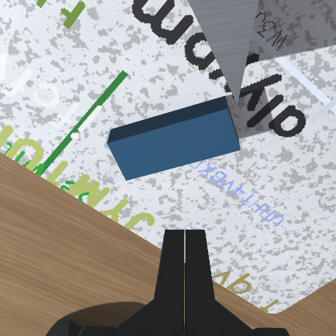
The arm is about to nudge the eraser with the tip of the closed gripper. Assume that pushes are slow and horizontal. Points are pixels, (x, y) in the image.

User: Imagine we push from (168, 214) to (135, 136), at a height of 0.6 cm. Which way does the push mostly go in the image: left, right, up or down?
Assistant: up

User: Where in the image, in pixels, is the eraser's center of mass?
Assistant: (174, 139)

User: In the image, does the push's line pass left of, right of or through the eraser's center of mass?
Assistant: Left of it

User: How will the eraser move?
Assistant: It slides, and turns clockwise by about 45° (seen from above).
